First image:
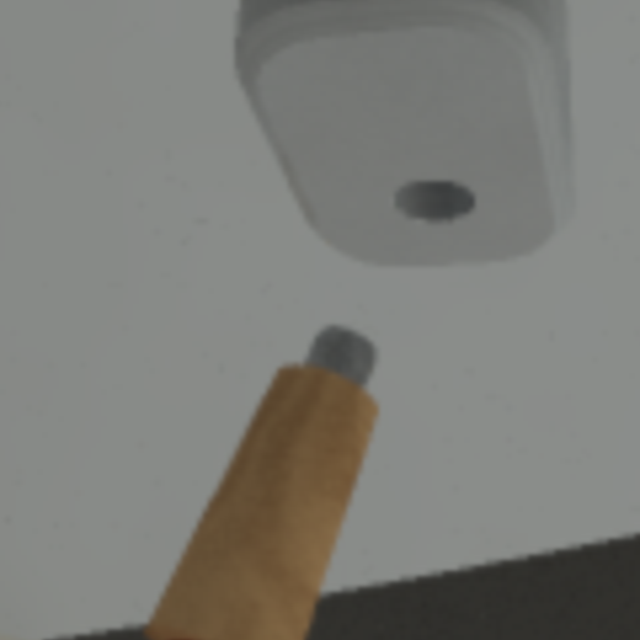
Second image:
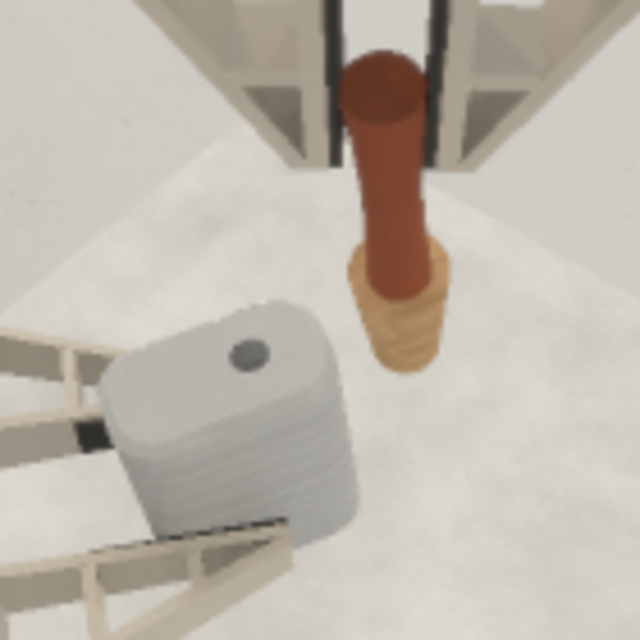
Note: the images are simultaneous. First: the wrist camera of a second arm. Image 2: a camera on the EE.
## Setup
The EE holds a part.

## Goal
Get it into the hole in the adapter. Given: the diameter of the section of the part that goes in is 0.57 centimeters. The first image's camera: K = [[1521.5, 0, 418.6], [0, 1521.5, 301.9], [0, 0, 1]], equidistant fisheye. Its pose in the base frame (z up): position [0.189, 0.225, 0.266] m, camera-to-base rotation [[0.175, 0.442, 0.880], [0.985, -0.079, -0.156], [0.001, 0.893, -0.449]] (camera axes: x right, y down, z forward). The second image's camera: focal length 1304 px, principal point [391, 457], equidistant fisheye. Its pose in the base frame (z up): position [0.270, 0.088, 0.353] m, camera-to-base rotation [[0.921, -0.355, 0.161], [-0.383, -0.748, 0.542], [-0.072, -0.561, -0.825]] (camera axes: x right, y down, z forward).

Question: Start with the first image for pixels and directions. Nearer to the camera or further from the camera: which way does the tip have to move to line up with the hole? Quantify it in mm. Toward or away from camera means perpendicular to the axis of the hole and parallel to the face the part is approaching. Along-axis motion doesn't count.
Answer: 22.1 mm nearer
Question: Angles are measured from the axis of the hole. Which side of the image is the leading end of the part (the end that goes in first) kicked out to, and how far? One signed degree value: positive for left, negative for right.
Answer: -18°
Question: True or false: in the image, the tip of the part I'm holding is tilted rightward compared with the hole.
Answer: True
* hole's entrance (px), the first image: [433, 201]
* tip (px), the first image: [348, 342]
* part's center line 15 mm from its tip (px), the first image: [285, 492]
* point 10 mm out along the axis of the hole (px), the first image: [432, 322]
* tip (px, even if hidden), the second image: [406, 354]
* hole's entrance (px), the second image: [249, 355]
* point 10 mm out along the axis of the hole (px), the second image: [238, 311]
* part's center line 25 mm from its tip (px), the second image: [400, 288]
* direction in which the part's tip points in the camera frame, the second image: [0.04, 0.25, 0.97]
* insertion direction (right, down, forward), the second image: [0.07, 0.55, 0.83]
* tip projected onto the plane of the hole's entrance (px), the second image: [407, 360]
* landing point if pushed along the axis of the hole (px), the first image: [349, 327]
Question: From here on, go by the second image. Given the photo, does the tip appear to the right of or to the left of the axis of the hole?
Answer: right
